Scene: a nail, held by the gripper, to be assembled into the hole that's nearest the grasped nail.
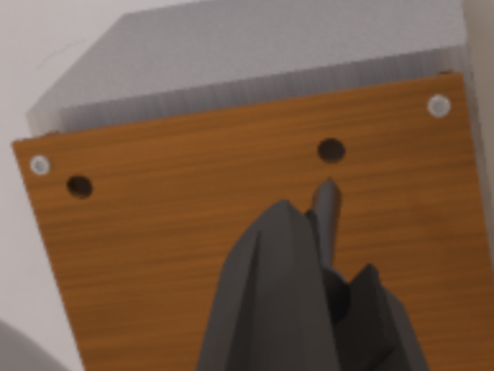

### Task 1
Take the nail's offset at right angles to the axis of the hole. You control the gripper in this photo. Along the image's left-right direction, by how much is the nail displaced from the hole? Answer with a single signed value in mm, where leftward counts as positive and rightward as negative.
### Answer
-0.9 mm
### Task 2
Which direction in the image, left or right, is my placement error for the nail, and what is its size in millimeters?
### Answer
Right, 0.9 mm
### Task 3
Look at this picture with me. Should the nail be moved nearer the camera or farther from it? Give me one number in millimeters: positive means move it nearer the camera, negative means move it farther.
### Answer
-6.4 mm
